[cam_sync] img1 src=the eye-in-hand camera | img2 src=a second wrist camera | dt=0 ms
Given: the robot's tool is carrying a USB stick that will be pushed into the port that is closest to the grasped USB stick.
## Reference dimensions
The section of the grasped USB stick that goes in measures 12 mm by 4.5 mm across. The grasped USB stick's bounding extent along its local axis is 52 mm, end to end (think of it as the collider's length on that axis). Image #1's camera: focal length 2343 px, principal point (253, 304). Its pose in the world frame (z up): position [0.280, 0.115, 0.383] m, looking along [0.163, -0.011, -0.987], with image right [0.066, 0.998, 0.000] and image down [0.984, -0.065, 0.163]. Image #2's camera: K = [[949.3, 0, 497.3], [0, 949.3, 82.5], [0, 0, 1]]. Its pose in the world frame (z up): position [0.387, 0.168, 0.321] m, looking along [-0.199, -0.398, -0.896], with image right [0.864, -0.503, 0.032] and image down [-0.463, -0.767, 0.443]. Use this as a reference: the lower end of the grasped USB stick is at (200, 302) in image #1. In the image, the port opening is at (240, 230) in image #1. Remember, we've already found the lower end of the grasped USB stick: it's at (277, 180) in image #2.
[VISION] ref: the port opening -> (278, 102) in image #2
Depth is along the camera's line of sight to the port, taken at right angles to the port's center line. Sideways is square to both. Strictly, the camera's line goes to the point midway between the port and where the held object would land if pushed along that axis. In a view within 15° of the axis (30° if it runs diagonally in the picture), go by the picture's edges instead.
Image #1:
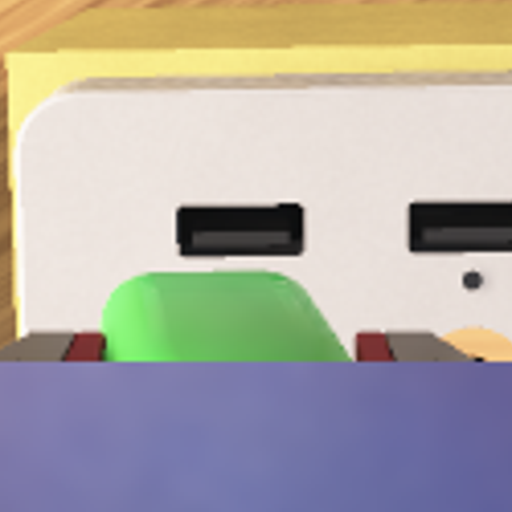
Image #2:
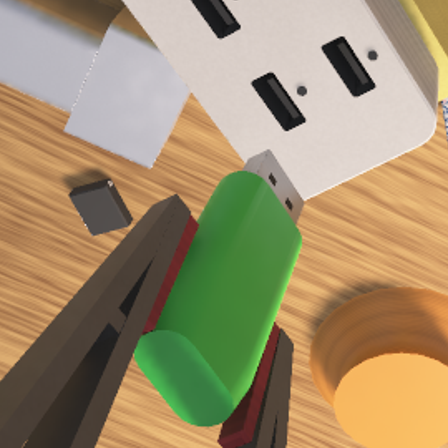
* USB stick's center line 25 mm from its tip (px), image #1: (218, 351)
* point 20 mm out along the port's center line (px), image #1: (239, 259)
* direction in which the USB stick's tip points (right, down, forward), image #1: [-0.08, -0.16, 0.98]
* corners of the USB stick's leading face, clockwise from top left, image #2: (247, 158), (269, 148), (305, 203), (283, 212)
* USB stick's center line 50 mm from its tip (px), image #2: (188, 371)
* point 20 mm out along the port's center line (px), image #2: (259, 153)
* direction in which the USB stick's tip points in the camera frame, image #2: [0.01, -0.38, 0.92]
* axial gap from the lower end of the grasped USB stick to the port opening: 0.0265 m
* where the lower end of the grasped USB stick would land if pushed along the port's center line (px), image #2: (300, 109)
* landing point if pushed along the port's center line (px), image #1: (206, 259)
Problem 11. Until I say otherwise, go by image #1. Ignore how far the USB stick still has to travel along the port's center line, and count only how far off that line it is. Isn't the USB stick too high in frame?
No
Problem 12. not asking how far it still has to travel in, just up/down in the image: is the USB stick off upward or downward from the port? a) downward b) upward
a
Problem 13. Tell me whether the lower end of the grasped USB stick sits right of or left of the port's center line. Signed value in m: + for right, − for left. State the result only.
-0.0034
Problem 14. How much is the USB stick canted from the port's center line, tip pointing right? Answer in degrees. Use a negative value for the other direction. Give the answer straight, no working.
-4
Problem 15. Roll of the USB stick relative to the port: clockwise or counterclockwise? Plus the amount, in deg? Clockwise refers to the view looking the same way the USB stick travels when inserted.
clockwise, 1 deg
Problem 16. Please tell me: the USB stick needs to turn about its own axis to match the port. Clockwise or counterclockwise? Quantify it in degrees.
counterclockwise, 1 deg
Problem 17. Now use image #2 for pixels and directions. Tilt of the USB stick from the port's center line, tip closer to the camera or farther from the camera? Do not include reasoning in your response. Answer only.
farther
